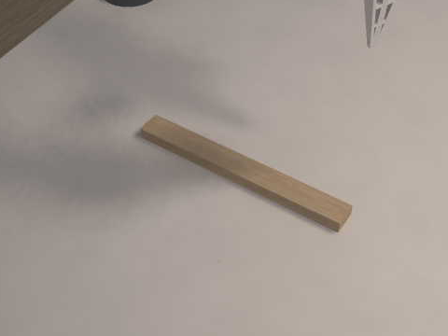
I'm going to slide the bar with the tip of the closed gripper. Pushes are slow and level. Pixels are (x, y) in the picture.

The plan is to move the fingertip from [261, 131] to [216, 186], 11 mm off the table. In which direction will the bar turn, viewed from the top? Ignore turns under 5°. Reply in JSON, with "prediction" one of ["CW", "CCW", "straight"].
{"prediction": "CCW"}
